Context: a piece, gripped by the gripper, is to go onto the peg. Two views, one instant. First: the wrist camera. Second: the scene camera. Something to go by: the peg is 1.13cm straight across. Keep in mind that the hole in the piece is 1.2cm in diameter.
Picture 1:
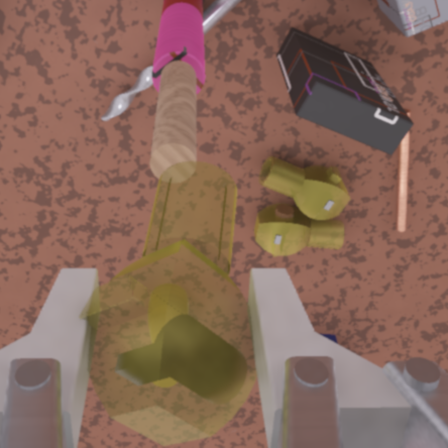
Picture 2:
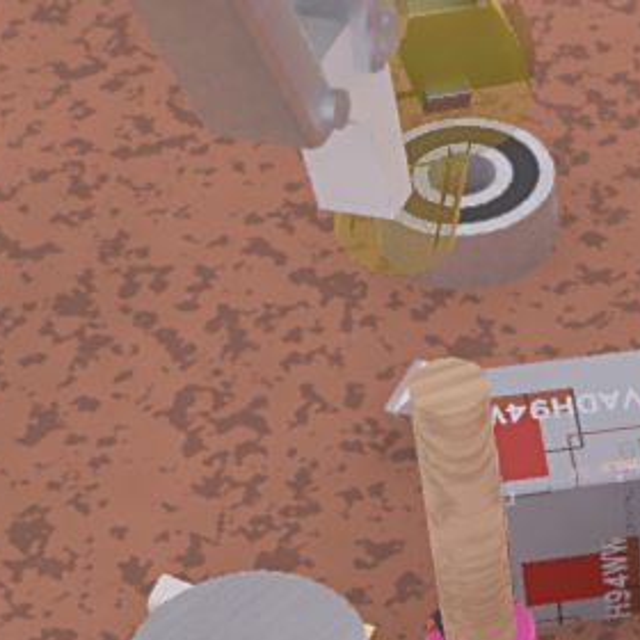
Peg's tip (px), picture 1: (173, 163)
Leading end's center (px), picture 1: (197, 188)
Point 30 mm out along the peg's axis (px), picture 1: (168, 241)
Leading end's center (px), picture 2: (394, 230)
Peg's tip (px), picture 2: (448, 385)
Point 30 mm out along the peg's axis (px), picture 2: (426, 220)
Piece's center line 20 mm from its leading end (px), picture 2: (408, 132)
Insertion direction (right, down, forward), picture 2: [-0.03, 0.65, 0.76]
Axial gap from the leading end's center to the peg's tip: 22 mm
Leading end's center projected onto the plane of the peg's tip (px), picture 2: (412, 348)
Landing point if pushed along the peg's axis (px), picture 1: (197, 136)
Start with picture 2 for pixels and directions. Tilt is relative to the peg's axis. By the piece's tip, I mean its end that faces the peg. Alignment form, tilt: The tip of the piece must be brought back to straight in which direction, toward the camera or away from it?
The tip must be brought back 12° toward the camera.
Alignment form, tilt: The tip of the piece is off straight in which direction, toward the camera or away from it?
The tip is off straight by 12° away from the camera.
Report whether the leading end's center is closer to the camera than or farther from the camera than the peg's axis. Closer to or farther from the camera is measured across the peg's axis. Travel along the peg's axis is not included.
Farther
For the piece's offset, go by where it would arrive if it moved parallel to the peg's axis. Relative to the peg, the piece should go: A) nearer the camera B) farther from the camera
A
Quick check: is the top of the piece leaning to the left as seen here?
No.
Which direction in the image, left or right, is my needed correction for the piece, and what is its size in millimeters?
Right, 4 mm
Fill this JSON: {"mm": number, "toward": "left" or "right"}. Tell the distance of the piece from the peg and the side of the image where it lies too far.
{"mm": 4, "toward": "left"}
